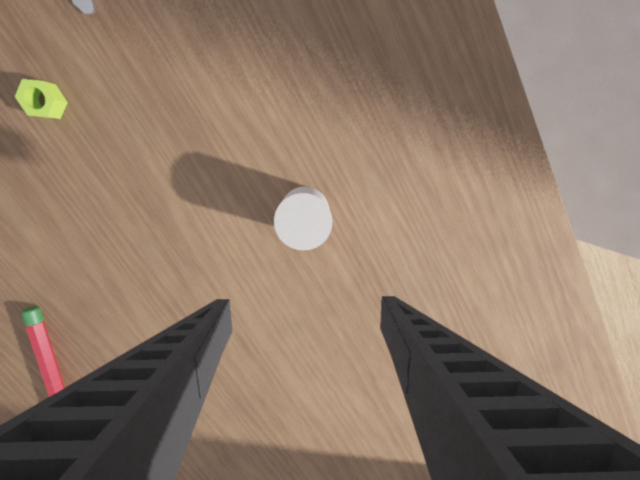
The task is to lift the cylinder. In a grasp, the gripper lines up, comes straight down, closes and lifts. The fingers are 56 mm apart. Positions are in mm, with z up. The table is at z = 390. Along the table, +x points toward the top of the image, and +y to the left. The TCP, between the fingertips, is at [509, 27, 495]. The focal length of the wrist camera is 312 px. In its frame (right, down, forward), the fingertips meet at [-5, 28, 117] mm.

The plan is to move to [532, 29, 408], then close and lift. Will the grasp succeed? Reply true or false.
true

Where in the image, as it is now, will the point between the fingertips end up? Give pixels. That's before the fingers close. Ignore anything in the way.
[305, 212]

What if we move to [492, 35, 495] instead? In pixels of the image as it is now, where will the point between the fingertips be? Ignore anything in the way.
[284, 354]

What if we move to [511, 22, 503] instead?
[319, 321]
